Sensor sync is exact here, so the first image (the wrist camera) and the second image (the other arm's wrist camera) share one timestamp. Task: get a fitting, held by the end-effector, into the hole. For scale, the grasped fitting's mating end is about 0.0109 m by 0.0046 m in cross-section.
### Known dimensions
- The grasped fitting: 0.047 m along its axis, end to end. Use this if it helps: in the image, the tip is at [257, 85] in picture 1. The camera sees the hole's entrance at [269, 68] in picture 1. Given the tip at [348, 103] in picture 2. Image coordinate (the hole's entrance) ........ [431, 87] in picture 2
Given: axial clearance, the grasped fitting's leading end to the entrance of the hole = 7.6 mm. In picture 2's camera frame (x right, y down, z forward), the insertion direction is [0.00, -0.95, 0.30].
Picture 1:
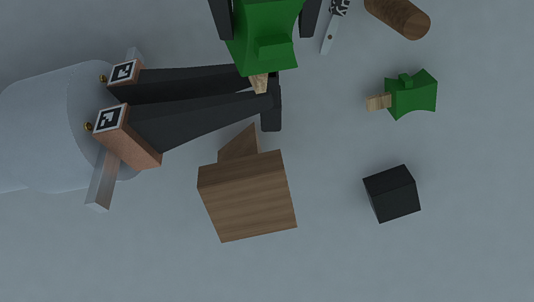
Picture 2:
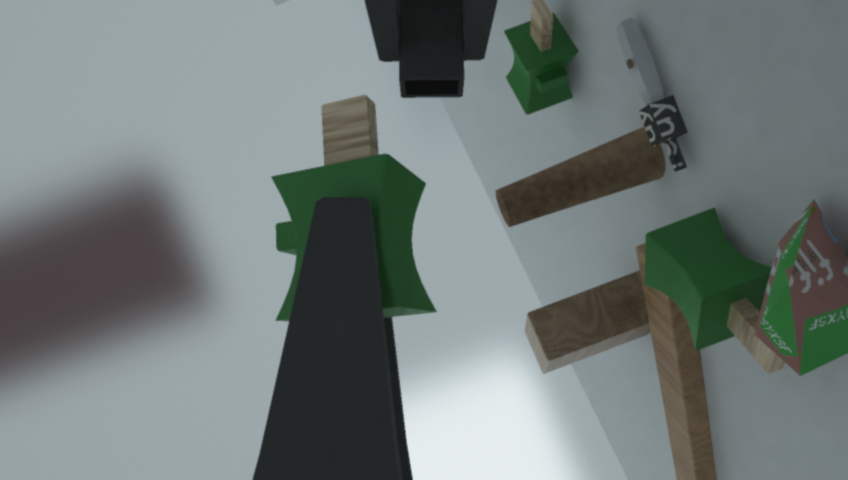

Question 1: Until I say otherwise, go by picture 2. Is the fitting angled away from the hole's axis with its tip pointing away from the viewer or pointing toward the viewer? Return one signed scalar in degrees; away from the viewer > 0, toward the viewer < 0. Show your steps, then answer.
Tip at [348, 103]
10 mm back along its center line: [350, 146]
If it were straight, that would be at [346, 144]
The difference has a component of 2.2 px away from the viewer
At about 2.14 px/mm, that's 2.2 / 2.14 = 1.0 mm
Its tail end leans asin(1.0 / 10) = 6° that way, so its tip points toward the viewer
Final answer: -6

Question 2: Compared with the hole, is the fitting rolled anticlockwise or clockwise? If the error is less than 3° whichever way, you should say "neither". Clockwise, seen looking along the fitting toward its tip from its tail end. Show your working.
Across its tip, its midline runs from [327, 108] to [369, 98]
Matched to the hole, that would run from [324, 105] to [371, 101]
So it's rolled about 19° anticlockwise
Final answer: anticlockwise

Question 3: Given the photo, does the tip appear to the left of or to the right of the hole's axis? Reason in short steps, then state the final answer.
Tip at [348, 103], hole at [431, 87]
Gap along the axis ≈ 7.6 mm
Pushed straight in, it lands at [349, 73]
Its miss has a component of 82.4 px to the left
Scale that way ≈ 4.35 px/mm
Offset = 82.4 / 4.35 = 18.9 mm
Final answer: left

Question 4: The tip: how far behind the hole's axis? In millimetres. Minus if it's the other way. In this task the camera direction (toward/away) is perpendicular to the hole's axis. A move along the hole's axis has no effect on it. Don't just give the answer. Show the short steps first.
Picture 2: tip at [348, 103], hole at [431, 87]
Picture 1: tip at [257, 85], hole at [269, 68]
Let g be the gap along the axis, d the offset away from picture 2's camera, and s the offset to the right in picture 2
s ≈ -18.9 mm
In picture 2 it looks 3.2 mm out along the axis: 0.84 g + 0.54 d + 0.04 s = 3.2
In picture 1 it looks -5.8 mm across the axis (right is positive): 1.0 d + 0.07 s = -5.8
Solving: g = 7.6 mm, d = -4.5 mm
Final answer: -4.5

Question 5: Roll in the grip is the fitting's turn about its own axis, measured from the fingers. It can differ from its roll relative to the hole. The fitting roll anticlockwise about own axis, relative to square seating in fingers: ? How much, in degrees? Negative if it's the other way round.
19

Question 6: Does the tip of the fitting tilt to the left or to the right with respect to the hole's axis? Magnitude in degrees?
left, 5°
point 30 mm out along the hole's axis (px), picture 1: [268, 15]
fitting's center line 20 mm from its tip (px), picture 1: [260, 47]
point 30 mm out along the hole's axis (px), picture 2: [432, 207]
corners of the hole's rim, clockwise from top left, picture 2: [404, 80], [458, 79], [457, 94], [405, 95]
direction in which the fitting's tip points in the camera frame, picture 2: [-0.08, -0.98, 0.19]
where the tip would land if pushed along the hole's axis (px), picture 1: [257, 96]
